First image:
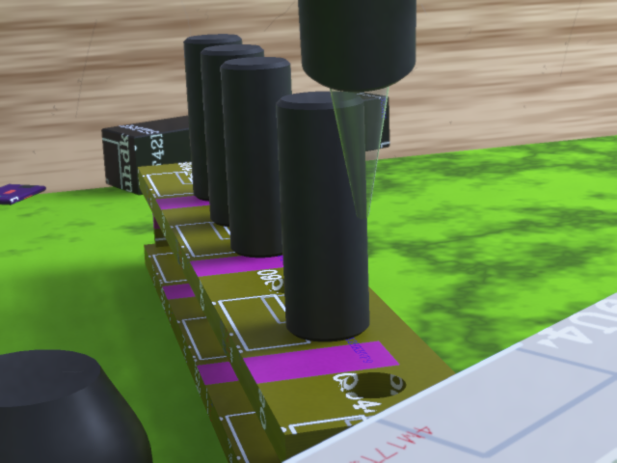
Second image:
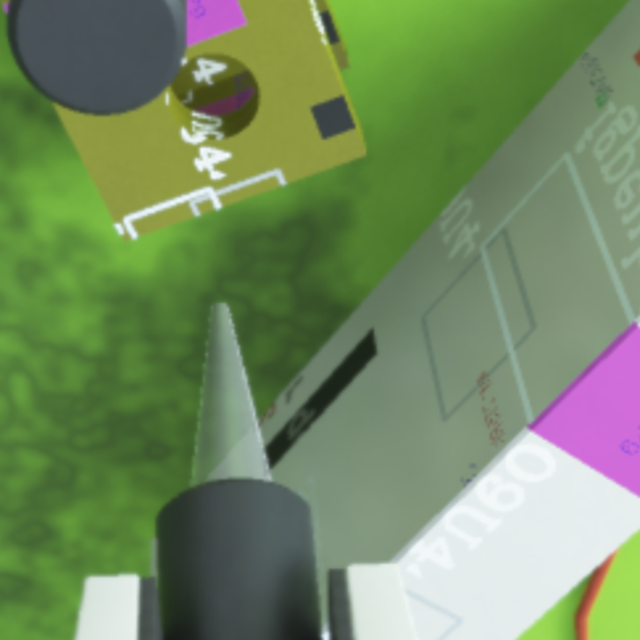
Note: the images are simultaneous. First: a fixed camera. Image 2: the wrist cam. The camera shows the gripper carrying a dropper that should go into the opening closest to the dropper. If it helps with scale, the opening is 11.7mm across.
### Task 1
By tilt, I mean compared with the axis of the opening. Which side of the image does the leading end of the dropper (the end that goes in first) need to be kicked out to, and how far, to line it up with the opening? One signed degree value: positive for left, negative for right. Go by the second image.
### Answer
-2°
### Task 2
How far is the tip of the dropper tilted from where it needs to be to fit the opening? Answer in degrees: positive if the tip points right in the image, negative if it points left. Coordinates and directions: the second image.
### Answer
-2°
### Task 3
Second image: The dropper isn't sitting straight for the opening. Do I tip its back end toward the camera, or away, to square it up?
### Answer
Toward
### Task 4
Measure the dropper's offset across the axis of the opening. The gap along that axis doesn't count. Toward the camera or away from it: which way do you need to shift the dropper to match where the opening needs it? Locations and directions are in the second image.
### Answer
Toward
